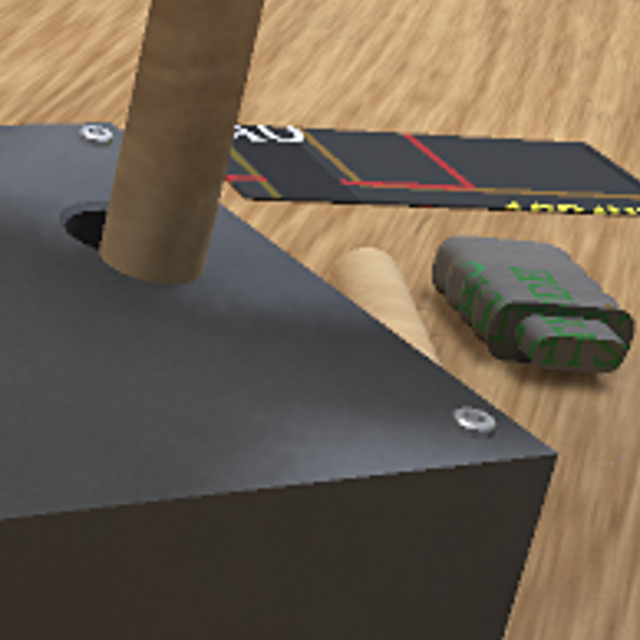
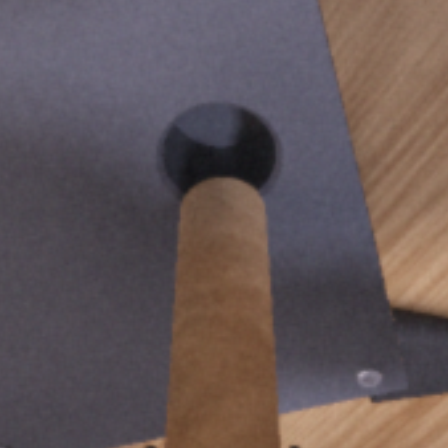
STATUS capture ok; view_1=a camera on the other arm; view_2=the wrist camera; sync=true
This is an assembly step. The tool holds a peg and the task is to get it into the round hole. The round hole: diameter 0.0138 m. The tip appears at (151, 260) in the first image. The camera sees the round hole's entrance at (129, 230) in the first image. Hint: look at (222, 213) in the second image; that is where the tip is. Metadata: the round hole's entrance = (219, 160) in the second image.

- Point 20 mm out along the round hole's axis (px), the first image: (166, 55)
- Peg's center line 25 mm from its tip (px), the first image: (200, 33)
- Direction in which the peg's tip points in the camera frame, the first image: [-0.14, 0.93, 0.35]
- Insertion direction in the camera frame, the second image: [0.00, -0.71, 0.70]
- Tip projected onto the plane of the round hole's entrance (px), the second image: (222, 213)
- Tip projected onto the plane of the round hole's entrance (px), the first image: (151, 262)

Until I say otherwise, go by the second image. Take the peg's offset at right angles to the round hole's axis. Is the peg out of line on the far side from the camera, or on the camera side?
On the far side from the camera, 7.8 mm.

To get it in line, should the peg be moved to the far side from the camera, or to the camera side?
To the camera side, 7.8 mm.

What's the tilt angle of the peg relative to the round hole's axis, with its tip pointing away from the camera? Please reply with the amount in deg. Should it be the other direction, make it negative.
0

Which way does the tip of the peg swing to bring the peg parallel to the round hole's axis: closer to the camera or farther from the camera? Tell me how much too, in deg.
0 degrees
